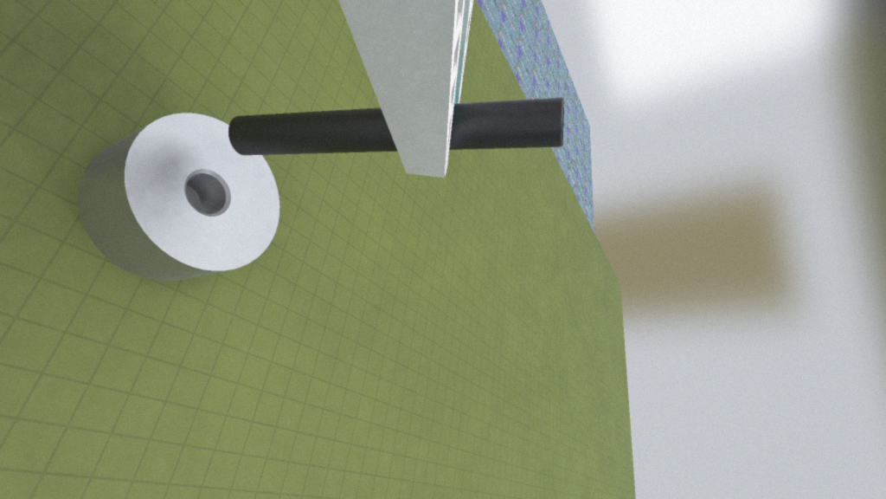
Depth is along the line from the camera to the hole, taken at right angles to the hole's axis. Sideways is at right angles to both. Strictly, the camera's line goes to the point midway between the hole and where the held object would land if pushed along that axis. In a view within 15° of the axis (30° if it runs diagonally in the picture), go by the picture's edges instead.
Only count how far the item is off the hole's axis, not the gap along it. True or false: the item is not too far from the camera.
False
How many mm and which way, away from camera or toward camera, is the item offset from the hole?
7 mm away from the camera.
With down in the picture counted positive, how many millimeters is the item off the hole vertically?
-11 mm
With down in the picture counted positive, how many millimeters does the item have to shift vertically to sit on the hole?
11 mm
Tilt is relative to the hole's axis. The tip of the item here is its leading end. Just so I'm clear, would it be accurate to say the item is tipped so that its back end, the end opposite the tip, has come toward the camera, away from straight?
No
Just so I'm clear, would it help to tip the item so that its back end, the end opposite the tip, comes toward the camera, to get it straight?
Yes
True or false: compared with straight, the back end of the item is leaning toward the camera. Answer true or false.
false
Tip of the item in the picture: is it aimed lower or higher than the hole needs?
higher
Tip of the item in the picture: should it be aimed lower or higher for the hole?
lower
